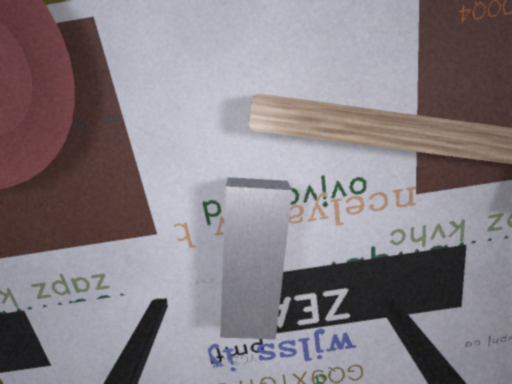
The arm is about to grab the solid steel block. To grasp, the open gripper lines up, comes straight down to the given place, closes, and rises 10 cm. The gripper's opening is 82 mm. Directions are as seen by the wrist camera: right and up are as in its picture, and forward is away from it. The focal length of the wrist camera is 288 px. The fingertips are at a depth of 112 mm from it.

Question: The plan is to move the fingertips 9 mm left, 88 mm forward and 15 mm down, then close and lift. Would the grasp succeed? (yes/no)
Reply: no

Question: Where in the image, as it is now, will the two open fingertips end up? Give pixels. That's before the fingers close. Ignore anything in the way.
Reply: (194, 275) and (312, 274)

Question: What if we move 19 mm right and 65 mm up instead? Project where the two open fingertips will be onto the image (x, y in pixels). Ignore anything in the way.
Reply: (216, 133) and (427, 135)

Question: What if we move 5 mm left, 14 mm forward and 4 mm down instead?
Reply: (164, 298) and (353, 297)

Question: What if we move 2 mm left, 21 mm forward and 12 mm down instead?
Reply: (178, 310) and (356, 309)

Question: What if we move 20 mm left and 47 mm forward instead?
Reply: (156, 269) and (306, 268)

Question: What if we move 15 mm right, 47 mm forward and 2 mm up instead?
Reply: (220, 264) and (368, 264)

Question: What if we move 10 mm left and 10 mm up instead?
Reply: (141, 277) and (353, 275)

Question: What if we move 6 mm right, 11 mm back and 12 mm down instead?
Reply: (176, 349) and (410, 346)
